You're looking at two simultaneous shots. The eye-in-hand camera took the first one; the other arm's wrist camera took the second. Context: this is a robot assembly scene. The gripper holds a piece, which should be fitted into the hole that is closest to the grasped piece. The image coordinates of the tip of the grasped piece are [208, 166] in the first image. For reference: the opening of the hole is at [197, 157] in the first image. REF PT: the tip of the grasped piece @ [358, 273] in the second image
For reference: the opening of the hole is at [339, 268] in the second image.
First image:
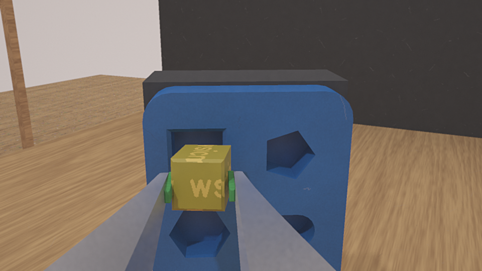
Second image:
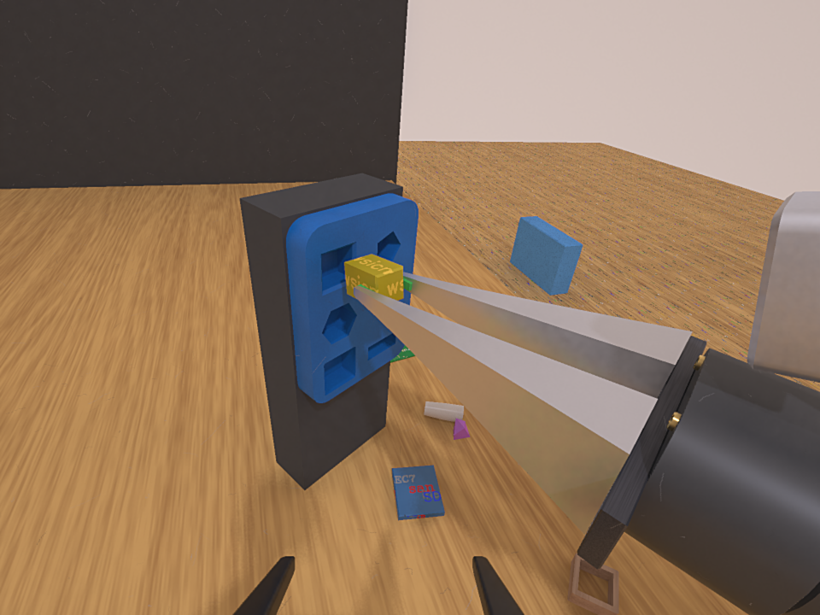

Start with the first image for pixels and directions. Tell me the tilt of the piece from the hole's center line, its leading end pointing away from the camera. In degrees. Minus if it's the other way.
6.9

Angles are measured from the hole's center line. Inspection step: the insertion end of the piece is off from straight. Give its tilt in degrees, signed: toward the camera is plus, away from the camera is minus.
-6.9°

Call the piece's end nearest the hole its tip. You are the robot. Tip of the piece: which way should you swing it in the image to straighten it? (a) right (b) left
b

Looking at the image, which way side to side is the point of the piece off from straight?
Right
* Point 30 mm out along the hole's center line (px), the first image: [193, 190]
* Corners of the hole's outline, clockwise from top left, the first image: [170, 133], [222, 132], [223, 180], [172, 181]
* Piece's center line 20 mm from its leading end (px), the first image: [199, 181]
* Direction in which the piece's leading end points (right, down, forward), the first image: [0.06, -0.16, 0.99]
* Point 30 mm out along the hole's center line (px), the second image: [384, 292]
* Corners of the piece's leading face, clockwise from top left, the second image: [344, 263], [369, 255], [370, 282], [347, 291]
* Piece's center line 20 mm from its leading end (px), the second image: [384, 285]
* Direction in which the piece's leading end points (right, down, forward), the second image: [-0.67, -0.33, 0.66]
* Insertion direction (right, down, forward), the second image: [-0.75, -0.40, 0.52]
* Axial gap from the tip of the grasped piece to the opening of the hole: 8.6 mm
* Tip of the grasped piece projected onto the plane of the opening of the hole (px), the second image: [346, 267]
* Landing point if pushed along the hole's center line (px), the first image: [209, 158]
